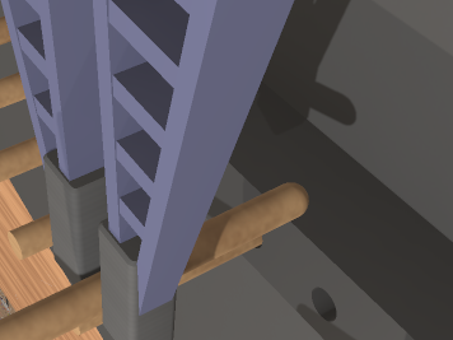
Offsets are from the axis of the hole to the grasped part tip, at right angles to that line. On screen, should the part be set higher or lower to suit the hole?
lower

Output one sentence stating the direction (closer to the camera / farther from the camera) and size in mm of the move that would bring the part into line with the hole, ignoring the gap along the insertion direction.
Move it 16.3 mm farther from the camera.

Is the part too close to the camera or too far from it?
Too close

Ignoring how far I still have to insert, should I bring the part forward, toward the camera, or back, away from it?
I should bring it back.
